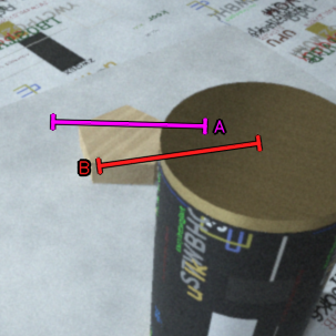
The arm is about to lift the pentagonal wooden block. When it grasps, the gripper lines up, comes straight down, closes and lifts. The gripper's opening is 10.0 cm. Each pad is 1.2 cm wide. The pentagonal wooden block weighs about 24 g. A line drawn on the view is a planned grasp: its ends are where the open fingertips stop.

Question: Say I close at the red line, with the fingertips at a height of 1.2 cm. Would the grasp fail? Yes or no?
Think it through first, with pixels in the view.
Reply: Open fingertips: [99, 165] and [258, 143]
Way in: a finger hits the pentagonal wooden block at [96, 152].
Answer: Yes
